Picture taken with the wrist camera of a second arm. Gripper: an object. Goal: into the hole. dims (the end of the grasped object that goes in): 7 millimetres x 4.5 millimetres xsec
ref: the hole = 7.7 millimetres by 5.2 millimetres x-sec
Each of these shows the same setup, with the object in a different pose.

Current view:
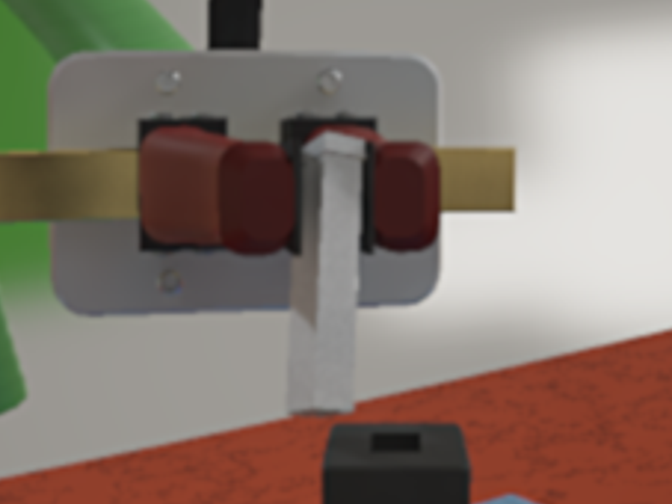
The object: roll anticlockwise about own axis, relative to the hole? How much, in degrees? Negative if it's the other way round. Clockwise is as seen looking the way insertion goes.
30

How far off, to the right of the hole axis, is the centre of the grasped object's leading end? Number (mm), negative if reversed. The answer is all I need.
-8.1

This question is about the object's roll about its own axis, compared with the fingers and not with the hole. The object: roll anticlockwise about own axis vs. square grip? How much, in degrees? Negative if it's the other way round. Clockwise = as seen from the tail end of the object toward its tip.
18

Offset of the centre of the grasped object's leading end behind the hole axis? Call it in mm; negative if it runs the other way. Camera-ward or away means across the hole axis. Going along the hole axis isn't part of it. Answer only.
0.9

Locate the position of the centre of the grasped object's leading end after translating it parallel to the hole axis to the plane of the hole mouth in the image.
[319, 440]

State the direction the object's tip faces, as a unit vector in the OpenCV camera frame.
[-0.02, 0.98, -0.20]

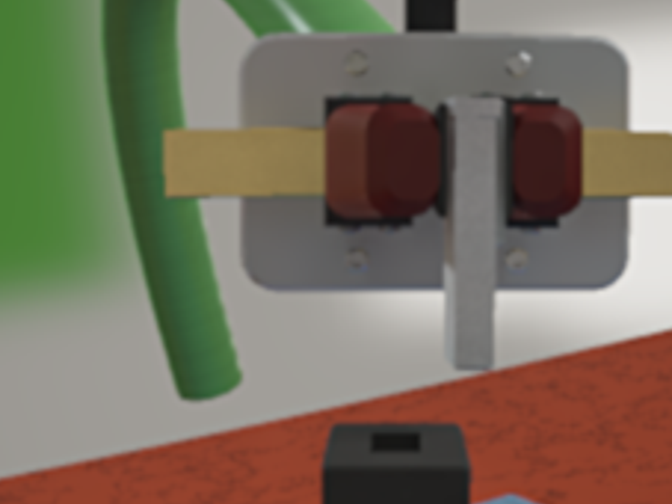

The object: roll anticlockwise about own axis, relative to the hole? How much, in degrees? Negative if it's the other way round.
6

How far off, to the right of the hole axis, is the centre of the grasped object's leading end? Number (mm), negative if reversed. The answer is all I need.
7.8

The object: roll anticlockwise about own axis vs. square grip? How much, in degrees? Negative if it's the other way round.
6

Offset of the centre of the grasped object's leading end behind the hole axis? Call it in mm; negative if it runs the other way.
9.5

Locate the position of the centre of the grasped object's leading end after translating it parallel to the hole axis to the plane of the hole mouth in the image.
[467, 420]

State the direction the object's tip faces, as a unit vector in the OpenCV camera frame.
[0.00, 0.99, 0.13]

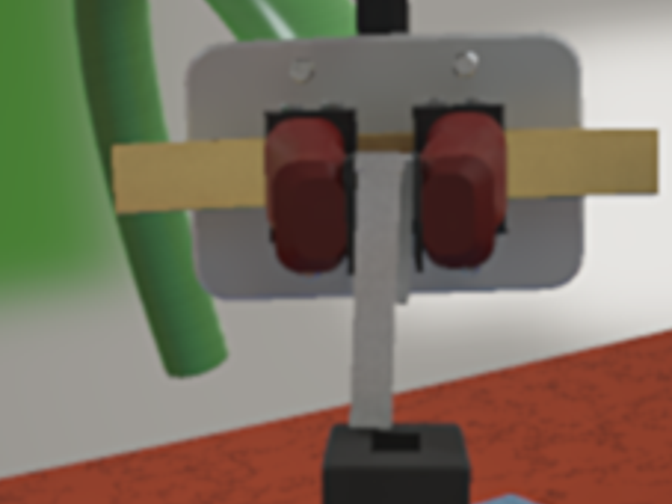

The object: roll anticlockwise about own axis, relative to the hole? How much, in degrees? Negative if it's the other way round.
0

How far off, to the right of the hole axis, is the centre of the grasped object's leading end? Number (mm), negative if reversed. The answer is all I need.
-2.7

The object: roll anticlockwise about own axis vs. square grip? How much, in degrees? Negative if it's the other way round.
0

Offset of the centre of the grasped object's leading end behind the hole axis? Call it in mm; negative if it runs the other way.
6.4

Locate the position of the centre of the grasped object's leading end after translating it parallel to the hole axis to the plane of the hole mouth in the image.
[371, 426]

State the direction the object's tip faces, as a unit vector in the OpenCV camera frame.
[-0.04, 1.00, 0.08]

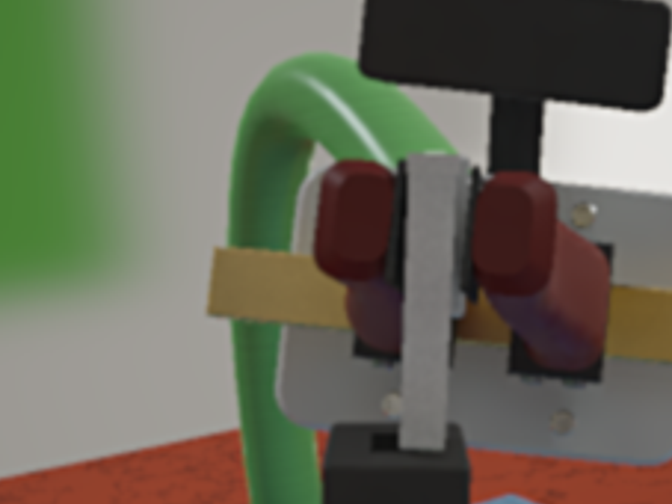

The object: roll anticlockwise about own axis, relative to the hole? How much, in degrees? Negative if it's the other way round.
-1

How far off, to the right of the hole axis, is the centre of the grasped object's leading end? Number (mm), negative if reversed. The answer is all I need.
2.7

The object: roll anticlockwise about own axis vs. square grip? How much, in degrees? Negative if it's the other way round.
8

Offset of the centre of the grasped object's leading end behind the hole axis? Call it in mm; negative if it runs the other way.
-1.0

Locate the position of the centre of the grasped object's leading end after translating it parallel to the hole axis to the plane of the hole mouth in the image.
[421, 445]

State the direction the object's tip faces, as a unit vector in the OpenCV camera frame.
[-0.03, 0.99, 0.15]

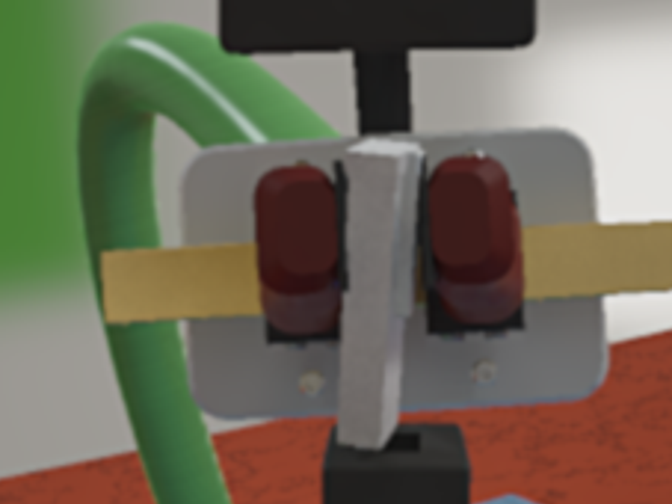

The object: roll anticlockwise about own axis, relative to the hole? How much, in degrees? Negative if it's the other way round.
-14

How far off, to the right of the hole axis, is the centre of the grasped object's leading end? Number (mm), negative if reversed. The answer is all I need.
-3.0

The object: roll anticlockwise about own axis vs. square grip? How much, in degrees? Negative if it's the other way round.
-15

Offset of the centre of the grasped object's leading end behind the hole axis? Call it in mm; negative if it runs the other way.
-2.2

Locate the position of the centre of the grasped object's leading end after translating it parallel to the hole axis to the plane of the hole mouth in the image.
[367, 448]

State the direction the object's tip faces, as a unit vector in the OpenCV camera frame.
[-0.06, 0.96, 0.29]

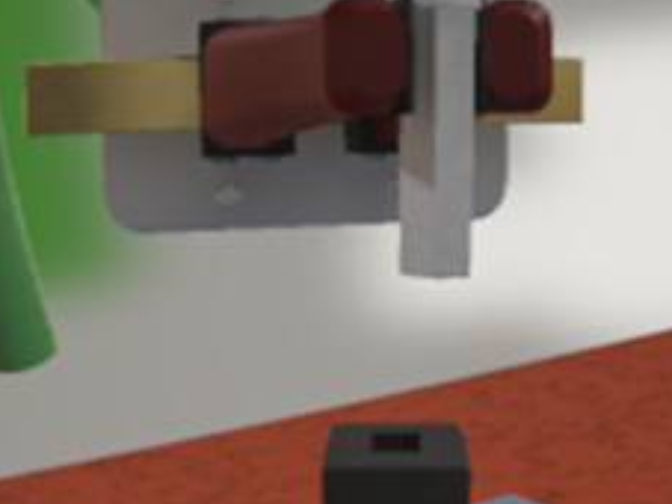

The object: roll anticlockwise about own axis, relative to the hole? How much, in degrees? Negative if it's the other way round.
30

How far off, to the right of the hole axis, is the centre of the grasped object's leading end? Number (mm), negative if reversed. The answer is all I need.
3.9

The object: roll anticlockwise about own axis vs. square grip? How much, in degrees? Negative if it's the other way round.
18

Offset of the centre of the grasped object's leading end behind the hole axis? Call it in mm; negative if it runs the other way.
1.4

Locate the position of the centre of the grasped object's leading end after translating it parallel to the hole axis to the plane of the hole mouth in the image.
[433, 438]

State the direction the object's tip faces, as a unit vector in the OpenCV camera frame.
[-0.01, 1.00, 0.09]

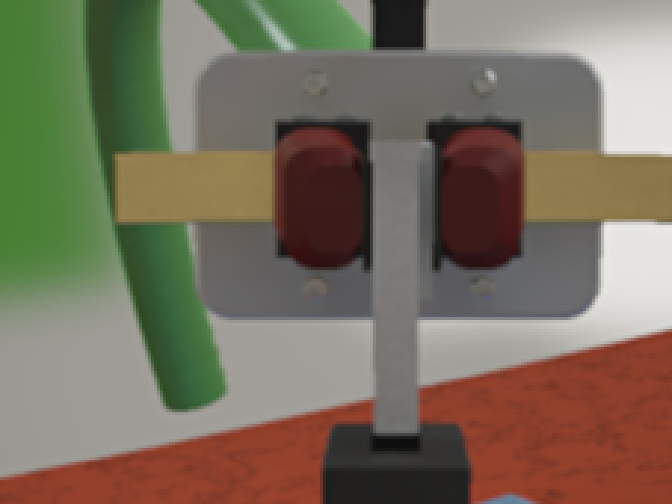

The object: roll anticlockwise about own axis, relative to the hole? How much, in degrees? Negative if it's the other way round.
0

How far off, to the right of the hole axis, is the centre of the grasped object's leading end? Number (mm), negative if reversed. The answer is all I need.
0.0

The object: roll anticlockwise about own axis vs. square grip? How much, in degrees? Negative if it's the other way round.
0

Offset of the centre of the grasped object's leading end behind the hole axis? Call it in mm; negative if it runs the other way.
0.0

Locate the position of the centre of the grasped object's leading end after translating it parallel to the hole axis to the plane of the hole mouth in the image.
[396, 442]

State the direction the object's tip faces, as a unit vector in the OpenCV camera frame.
[0.00, 0.99, 0.13]

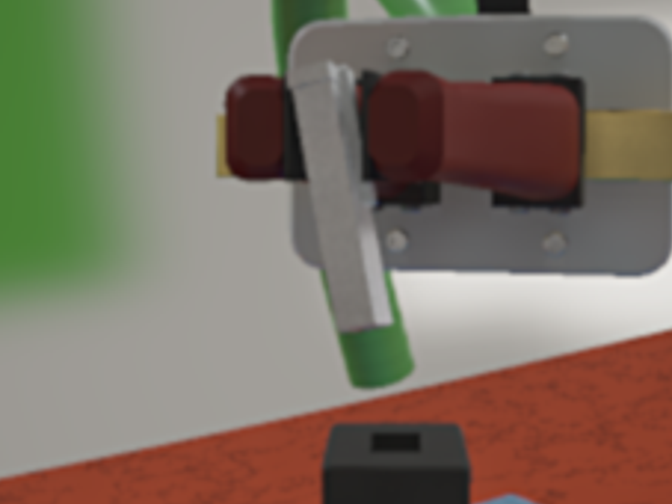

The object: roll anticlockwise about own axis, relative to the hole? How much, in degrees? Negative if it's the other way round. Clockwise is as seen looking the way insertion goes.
-13

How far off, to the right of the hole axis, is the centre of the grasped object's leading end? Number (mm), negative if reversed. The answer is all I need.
-3.3

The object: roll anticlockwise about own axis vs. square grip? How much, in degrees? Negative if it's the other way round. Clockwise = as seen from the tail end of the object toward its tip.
-1

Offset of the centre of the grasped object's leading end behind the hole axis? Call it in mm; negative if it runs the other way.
7.8

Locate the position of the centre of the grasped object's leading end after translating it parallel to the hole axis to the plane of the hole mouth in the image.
[365, 423]

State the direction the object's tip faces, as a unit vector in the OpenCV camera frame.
[0.18, 0.98, -0.06]
